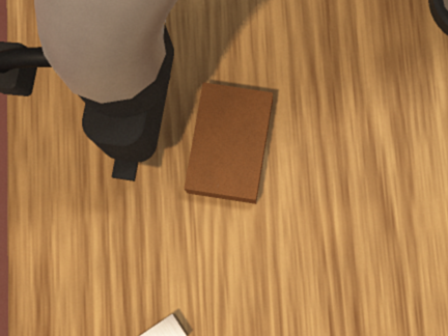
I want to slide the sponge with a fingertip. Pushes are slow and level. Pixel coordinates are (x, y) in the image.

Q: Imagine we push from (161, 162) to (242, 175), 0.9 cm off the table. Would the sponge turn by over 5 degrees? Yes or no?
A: Yes
